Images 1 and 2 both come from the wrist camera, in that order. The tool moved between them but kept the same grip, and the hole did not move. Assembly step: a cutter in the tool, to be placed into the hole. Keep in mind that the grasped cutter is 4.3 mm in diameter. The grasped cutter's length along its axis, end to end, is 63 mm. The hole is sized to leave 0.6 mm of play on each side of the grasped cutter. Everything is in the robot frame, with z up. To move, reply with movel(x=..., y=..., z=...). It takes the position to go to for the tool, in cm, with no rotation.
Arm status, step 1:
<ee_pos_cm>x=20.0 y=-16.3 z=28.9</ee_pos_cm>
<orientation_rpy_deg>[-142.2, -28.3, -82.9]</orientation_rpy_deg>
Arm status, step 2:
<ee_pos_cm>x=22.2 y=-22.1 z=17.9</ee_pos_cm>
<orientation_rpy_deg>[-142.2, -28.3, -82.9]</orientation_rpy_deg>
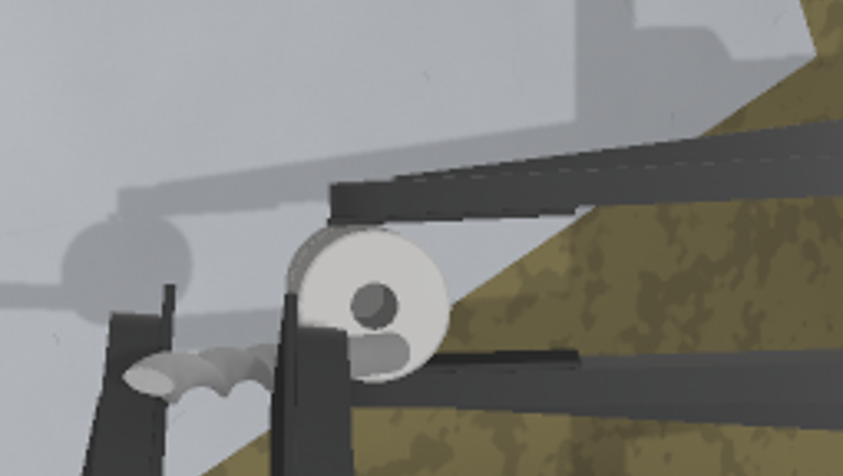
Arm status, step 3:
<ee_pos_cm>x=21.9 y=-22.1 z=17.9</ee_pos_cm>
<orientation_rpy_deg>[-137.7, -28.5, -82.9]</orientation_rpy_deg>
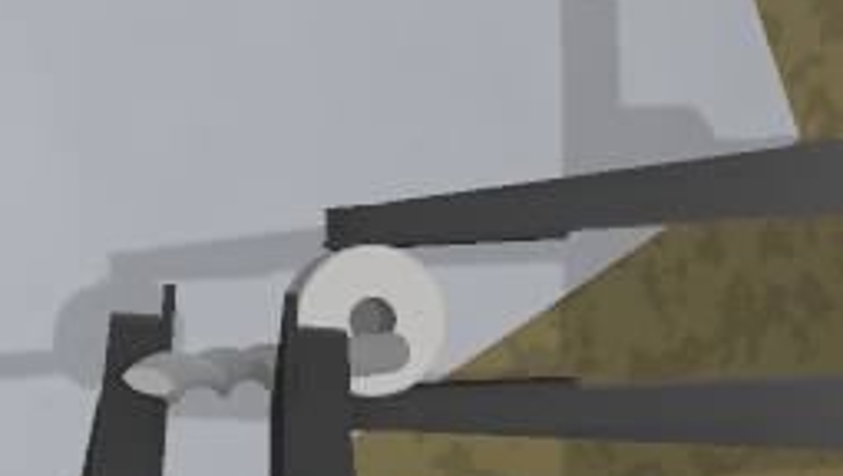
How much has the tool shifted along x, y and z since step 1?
x=1.9 y=-5.8 z=-11.0
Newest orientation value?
[-137.7, -28.5, -82.9]
